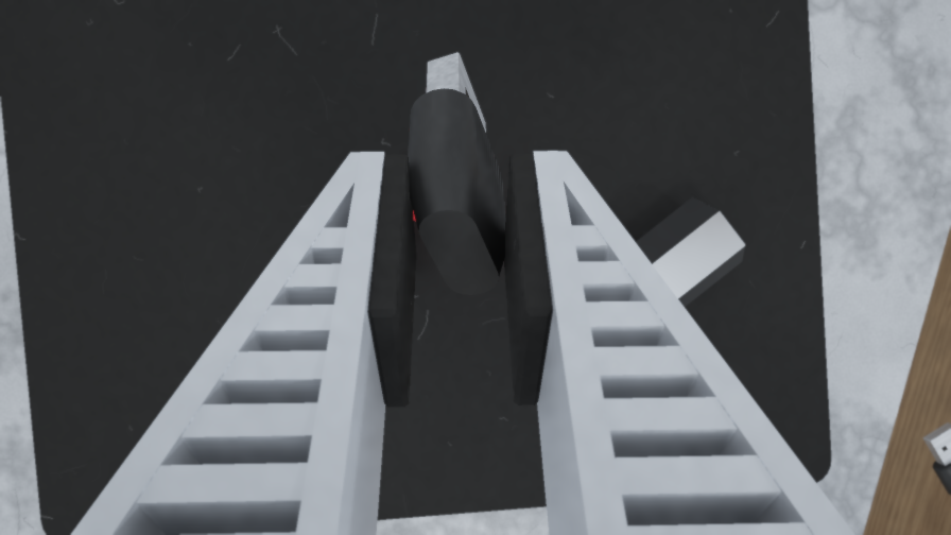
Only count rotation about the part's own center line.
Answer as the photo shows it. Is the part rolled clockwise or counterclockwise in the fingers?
Counterclockwise
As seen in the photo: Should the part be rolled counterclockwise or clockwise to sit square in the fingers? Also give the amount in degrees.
18 degrees clockwise
